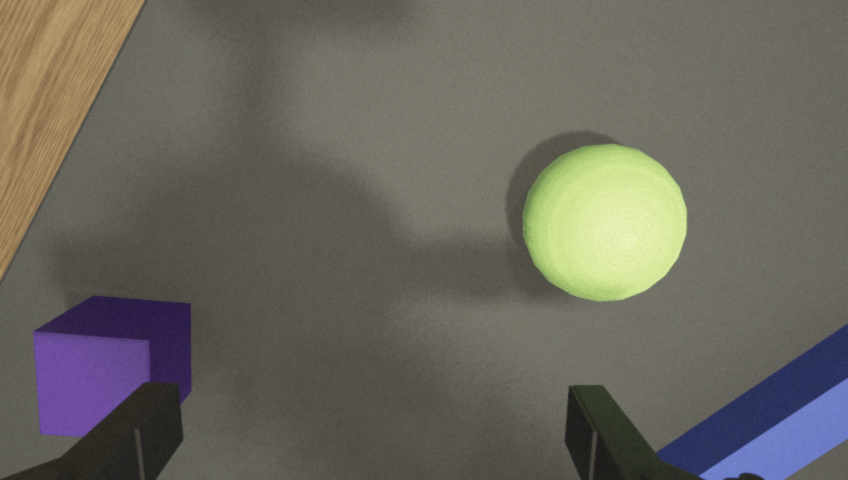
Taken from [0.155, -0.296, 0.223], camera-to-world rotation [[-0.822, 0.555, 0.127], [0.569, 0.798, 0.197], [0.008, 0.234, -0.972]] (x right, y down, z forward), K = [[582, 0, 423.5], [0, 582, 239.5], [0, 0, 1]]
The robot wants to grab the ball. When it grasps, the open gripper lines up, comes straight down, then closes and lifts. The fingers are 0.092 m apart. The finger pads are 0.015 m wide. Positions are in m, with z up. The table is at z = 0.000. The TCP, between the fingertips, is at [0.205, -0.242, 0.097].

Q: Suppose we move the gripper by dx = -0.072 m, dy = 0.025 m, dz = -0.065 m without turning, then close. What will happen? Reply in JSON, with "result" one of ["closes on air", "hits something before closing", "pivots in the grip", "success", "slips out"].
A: {"result": "success"}
